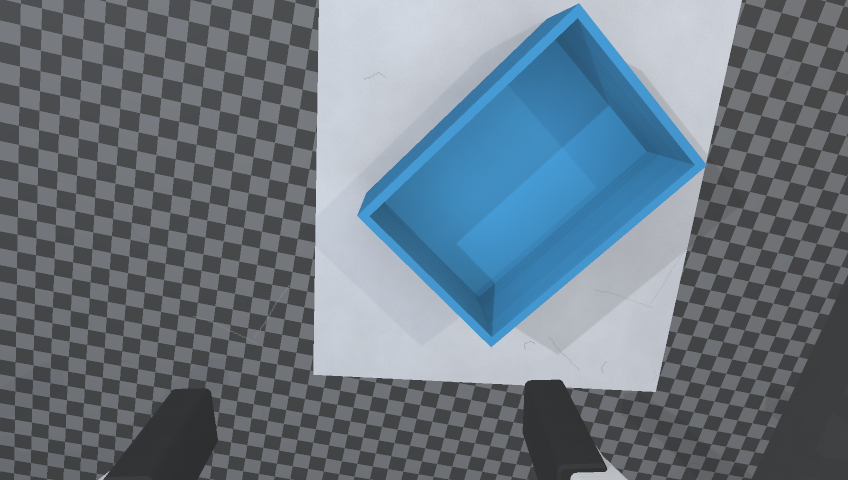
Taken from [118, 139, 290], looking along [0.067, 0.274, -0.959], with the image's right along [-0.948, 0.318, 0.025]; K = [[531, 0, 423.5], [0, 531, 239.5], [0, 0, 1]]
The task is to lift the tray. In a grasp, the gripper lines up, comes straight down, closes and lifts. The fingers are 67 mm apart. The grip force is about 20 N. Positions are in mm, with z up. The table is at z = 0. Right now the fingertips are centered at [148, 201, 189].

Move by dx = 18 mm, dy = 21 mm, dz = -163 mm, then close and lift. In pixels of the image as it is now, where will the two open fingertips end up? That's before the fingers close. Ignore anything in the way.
[309, 272] and [437, 269]

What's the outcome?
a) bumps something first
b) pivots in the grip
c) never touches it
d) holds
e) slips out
a
